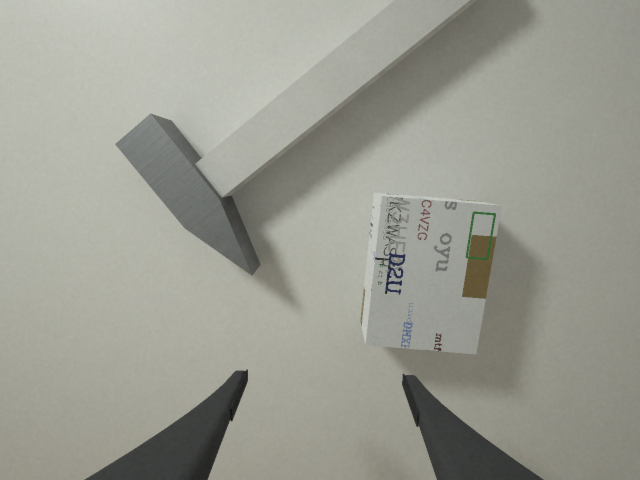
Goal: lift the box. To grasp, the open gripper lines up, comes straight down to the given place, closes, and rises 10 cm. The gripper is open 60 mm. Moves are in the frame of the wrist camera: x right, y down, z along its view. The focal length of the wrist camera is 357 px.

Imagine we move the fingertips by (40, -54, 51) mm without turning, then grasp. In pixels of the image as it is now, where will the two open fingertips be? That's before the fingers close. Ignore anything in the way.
(341, 237) and (455, 240)

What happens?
A finger hits the box on the way in.

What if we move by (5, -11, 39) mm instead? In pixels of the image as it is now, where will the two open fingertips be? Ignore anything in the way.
(274, 324) and (394, 327)
